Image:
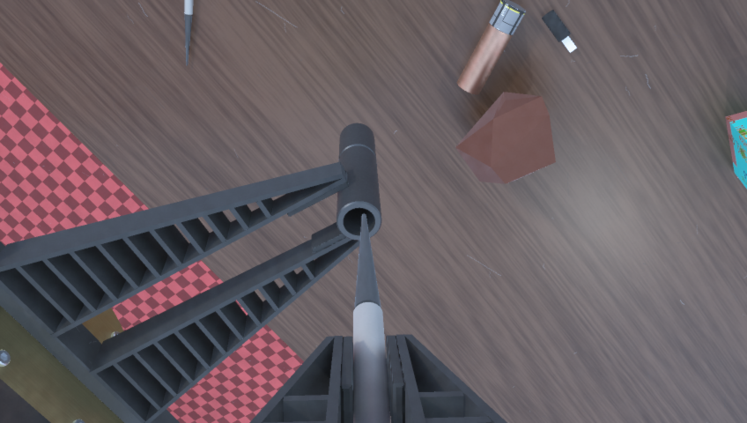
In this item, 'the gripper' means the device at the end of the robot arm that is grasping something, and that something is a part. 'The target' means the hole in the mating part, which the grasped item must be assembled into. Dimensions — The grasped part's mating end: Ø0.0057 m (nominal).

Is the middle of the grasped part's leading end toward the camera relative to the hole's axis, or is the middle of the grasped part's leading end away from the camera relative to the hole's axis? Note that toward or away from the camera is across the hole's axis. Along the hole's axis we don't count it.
toward
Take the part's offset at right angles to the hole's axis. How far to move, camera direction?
10.7 mm away from the camera.
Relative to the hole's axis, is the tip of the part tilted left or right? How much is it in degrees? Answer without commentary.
0 degrees
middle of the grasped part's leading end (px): [364, 215]
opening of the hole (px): [359, 221]
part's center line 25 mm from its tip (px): [366, 270]
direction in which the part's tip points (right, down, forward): [-0.03, -0.49, 0.87]
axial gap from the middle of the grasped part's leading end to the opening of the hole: 15.0 mm
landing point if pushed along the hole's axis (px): [362, 189]
